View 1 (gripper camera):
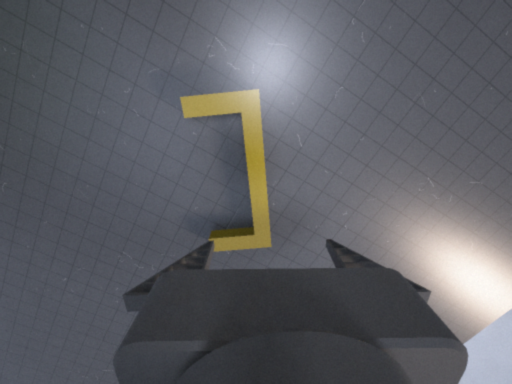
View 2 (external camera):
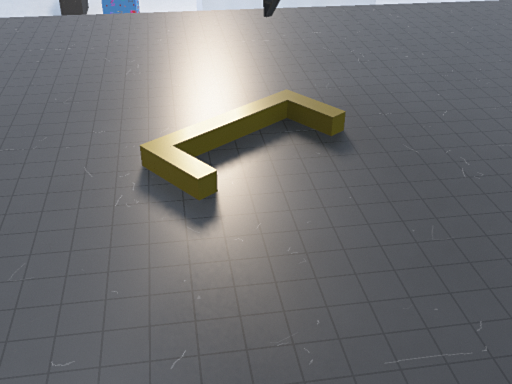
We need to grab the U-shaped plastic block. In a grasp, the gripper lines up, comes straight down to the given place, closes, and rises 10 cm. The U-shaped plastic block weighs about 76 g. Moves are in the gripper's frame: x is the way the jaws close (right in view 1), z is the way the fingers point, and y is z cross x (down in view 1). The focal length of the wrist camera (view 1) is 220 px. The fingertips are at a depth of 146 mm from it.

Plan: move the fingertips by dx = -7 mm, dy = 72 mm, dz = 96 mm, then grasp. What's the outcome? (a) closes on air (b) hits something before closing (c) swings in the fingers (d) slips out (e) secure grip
b

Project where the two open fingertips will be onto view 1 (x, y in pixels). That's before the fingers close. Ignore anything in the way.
[226, 247] and [288, 247]

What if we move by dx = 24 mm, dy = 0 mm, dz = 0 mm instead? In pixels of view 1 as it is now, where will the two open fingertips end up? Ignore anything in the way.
[250, 243] and [362, 242]

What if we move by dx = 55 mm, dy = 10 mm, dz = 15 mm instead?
[292, 242] and [391, 241]

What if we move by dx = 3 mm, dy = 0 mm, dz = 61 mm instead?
[228, 204] and [309, 204]

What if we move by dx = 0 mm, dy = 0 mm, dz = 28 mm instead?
[220, 222] and [314, 221]

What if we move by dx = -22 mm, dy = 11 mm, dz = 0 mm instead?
[183, 257] and [292, 255]

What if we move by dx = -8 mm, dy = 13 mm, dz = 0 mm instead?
[203, 259] and [311, 258]

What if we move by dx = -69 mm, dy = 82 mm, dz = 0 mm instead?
[134, 331] and [228, 330]

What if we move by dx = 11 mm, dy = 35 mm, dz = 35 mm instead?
[236, 254] and [321, 253]
